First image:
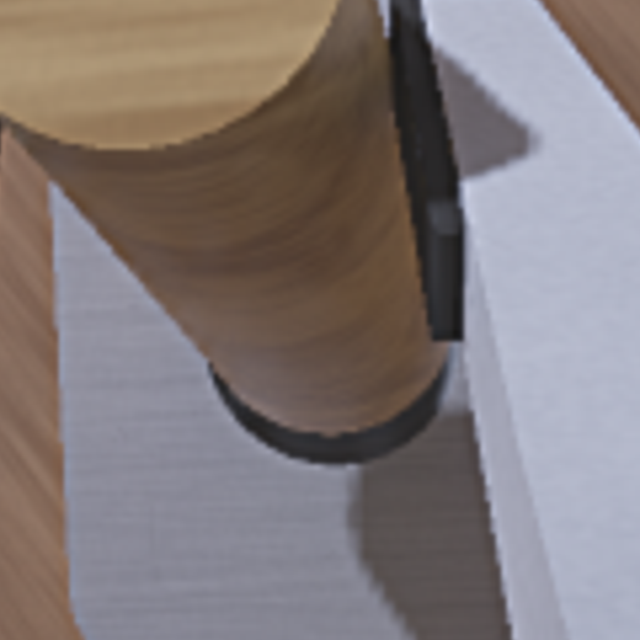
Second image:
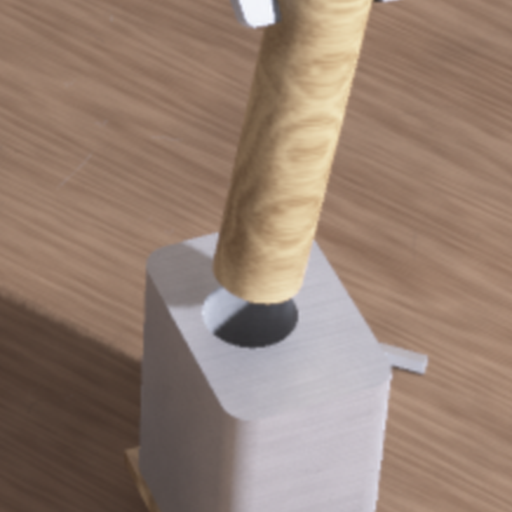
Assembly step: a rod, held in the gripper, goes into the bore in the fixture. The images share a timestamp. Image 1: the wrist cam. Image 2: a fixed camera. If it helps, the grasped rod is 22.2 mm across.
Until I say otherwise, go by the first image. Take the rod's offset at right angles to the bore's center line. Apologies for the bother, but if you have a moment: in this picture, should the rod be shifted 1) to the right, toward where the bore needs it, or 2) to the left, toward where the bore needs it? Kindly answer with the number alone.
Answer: 1

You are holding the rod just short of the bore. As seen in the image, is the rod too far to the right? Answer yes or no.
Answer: No

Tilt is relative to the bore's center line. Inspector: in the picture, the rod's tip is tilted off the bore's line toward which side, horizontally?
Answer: Right

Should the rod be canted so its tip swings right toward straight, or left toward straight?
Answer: Left
